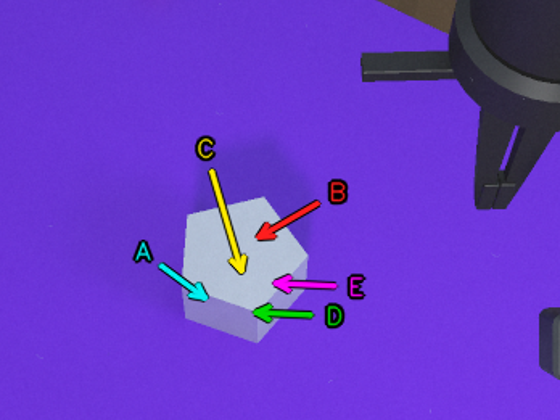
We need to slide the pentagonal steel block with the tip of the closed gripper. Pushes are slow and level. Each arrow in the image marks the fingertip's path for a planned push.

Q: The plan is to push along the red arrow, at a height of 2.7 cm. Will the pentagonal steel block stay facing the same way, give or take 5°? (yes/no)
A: no
